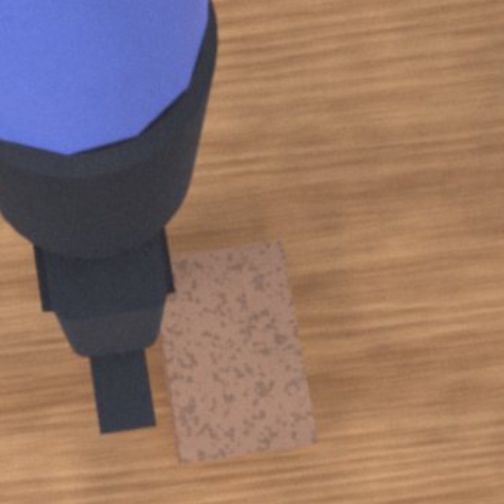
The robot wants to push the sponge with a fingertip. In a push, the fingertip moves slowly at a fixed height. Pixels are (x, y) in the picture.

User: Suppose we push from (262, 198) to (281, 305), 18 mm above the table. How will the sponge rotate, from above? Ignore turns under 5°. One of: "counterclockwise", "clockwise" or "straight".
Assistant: clockwise

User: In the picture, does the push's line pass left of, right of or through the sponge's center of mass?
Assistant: Right of it

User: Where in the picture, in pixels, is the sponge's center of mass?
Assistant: (228, 355)
